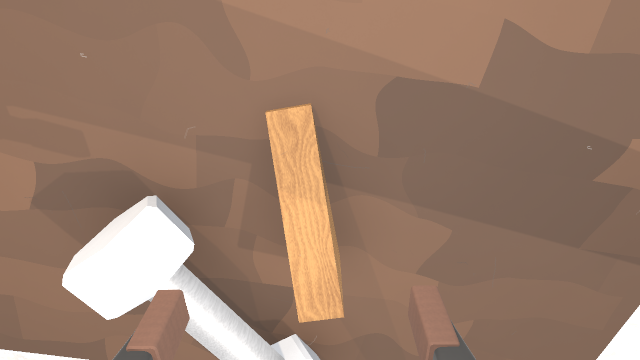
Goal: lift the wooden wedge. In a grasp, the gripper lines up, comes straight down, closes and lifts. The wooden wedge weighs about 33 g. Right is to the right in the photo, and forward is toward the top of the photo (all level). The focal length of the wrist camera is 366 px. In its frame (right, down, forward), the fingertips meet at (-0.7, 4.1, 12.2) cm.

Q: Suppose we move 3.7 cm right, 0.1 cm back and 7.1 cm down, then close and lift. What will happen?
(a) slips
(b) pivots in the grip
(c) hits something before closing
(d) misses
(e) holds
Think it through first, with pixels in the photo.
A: Open fingertips: (306, 199) and (452, 196)
Their height above the table: 1.5 cm
Way in: a finger hits the wooden wedge at (303, 221).
Answer: c

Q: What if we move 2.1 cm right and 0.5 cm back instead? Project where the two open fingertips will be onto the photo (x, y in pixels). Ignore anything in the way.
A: (250, 315) and (469, 311)

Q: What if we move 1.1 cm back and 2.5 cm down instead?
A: (211, 277) and (392, 274)

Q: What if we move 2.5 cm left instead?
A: (113, 304) and (335, 300)

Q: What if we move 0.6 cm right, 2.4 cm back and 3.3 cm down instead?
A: (234, 287) and (401, 284)
